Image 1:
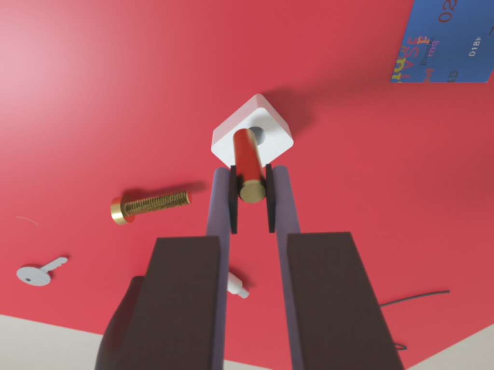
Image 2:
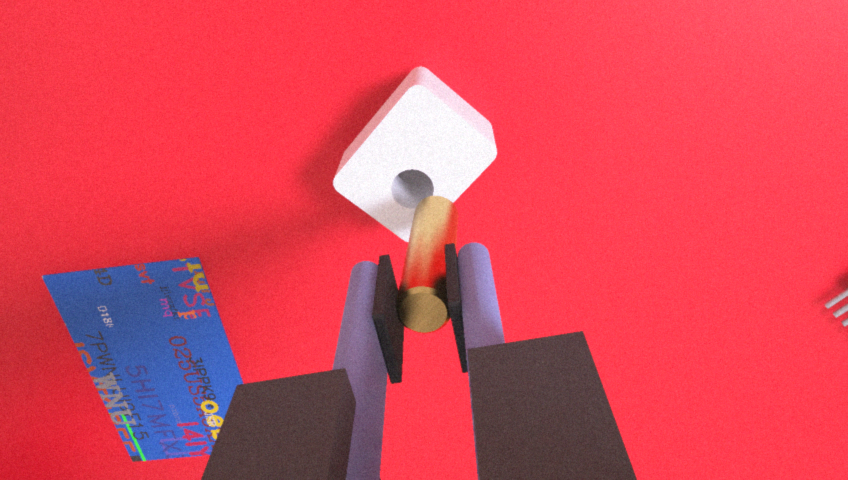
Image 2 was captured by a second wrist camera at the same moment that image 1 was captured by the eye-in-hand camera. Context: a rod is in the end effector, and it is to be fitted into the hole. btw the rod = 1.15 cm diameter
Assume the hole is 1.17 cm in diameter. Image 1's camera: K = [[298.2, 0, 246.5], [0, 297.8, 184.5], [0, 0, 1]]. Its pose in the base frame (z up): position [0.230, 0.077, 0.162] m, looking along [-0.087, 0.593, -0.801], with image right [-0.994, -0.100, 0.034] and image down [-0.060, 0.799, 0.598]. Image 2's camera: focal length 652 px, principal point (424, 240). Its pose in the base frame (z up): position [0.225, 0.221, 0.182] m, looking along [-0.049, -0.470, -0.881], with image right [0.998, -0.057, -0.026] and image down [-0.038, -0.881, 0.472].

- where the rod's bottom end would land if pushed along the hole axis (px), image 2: (436, 199)
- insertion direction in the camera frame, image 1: [-0.03, -0.60, 0.80]

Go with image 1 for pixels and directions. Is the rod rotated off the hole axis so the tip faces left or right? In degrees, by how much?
3° left
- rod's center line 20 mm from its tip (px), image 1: (247, 159)

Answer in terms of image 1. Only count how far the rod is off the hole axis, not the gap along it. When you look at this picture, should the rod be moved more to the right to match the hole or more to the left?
right

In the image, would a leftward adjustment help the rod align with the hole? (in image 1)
No
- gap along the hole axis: 9 mm
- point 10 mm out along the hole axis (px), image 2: (410, 204)
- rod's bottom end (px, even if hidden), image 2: (436, 214)
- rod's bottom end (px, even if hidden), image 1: (243, 137)

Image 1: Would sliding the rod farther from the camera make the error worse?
No

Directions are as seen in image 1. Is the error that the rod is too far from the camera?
No
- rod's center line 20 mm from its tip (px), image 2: (431, 251)
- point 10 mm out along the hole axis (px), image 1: (255, 145)
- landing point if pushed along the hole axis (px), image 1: (243, 129)
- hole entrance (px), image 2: (412, 189)
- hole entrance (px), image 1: (254, 136)
